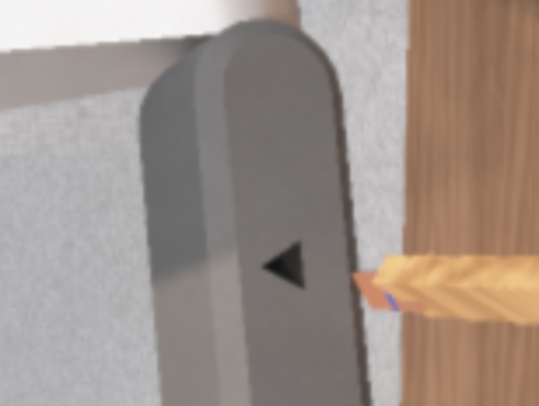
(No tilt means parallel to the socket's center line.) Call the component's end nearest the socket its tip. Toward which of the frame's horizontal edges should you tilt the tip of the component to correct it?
Toward the bottom edge
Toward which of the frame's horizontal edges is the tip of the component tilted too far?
Toward the top edge
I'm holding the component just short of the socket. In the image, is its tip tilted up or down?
Up
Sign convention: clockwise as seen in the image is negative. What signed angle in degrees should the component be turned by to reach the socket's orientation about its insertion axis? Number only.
32
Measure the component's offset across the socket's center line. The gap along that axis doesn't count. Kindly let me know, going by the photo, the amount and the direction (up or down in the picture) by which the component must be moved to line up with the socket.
Up, 3.5 mm
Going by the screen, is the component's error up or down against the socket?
The error is down on the screen.
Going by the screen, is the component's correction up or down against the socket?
The correction is up on the screen.
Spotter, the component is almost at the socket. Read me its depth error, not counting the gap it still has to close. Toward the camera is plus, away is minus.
-6.3 mm
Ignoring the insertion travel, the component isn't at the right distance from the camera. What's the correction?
Bring it closer to the camera.
